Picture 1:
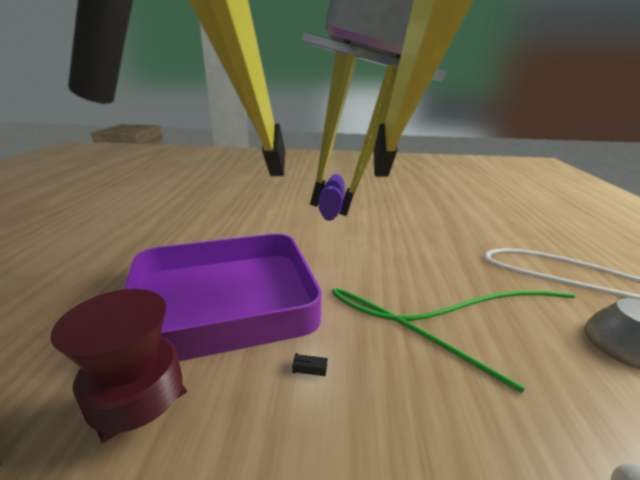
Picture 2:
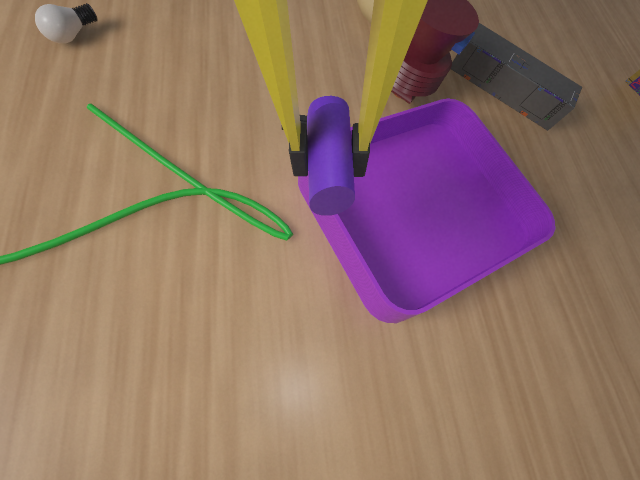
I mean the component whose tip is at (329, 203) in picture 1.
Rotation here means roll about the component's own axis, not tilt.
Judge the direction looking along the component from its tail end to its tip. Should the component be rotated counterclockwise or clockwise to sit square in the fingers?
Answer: counterclockwise
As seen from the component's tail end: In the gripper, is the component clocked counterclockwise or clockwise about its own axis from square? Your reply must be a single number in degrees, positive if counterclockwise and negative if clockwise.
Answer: -9
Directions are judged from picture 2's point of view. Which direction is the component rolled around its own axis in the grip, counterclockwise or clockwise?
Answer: clockwise
